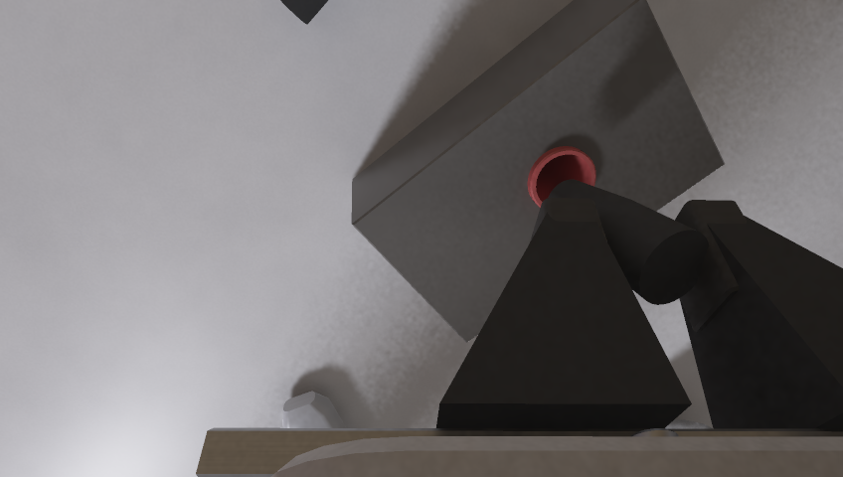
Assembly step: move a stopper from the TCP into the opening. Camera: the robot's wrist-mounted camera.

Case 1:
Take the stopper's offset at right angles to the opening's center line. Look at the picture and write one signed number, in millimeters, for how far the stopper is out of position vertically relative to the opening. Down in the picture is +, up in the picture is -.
+0.6 mm

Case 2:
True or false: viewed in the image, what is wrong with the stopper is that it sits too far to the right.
False

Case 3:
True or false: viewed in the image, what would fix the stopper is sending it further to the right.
True

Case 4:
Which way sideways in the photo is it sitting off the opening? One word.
left

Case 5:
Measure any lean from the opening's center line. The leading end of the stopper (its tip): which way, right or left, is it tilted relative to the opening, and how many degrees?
Left, 12°

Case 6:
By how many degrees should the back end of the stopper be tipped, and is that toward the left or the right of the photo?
12°, toward the left.
